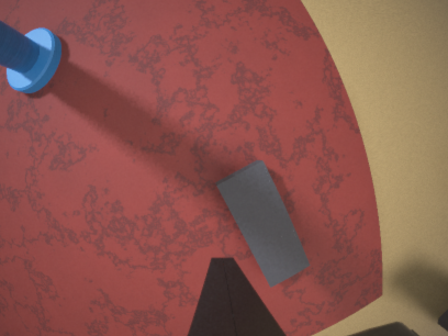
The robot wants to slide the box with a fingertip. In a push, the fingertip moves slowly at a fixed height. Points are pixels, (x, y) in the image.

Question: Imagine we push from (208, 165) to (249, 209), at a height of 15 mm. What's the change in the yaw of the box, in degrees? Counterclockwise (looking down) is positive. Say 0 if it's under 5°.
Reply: 0
